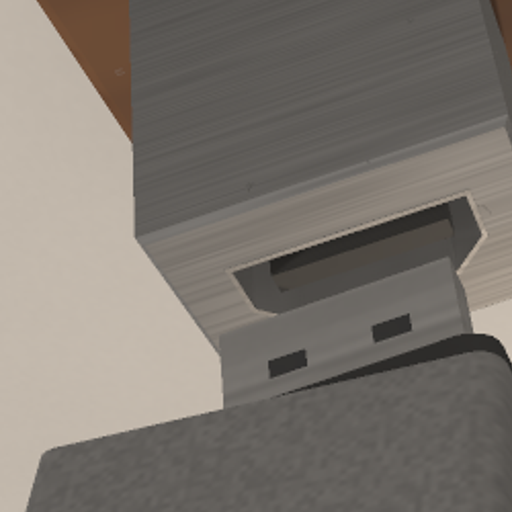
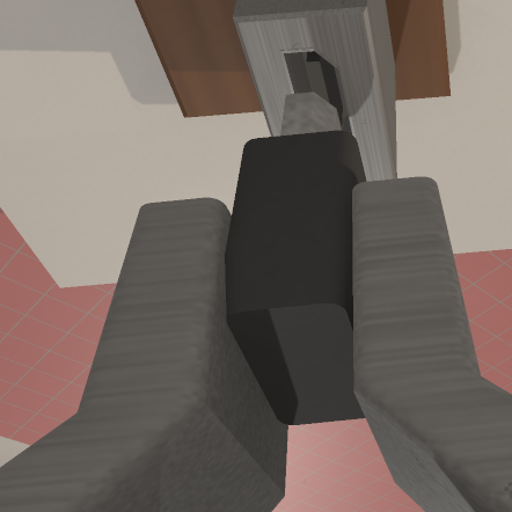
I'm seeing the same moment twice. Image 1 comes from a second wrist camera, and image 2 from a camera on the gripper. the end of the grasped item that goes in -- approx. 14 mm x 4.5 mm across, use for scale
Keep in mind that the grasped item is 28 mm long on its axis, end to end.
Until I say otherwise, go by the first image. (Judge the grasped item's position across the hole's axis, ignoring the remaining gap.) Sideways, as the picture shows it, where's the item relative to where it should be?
Too far left
